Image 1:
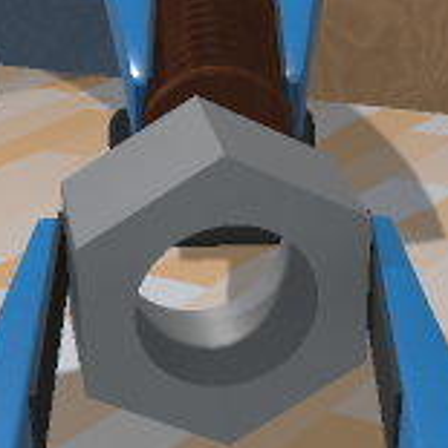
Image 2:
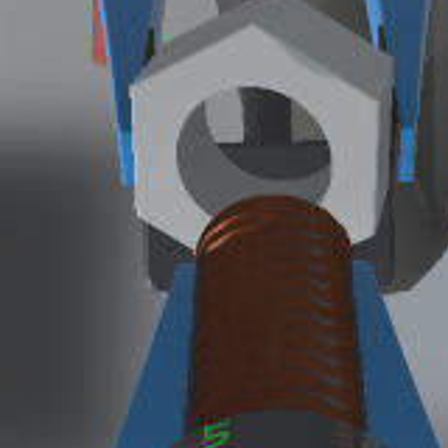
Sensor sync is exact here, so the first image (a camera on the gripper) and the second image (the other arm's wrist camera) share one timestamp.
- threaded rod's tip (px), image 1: [217, 136]
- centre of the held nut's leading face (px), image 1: [198, 236]
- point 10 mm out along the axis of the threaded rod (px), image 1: [218, 178]
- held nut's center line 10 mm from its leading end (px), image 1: [215, 277]
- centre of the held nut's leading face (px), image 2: [253, 161]
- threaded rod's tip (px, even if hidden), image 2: [273, 258]
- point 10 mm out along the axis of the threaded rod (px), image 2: [273, 215]
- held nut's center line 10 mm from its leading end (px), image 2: [267, 132]
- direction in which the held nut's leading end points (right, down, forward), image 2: [-0.16, 0.43, -0.89]
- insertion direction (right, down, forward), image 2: [0.03, 0.54, -0.84]
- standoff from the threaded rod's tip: 14.3 mm
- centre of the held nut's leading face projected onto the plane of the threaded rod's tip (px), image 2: [253, 220]
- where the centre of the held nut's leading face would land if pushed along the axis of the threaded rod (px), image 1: [198, 173]

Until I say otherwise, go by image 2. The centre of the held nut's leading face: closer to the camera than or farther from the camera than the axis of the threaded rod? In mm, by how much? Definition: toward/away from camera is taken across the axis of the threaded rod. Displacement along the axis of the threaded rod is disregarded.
5.5 mm closer

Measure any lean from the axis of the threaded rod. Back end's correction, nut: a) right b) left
b

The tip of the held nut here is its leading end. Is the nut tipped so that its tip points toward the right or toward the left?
Its tip points toward the left.

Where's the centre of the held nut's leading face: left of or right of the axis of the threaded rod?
left

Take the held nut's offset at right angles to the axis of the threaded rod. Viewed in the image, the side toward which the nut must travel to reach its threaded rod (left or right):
Right

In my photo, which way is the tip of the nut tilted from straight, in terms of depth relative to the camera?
Toward the camera
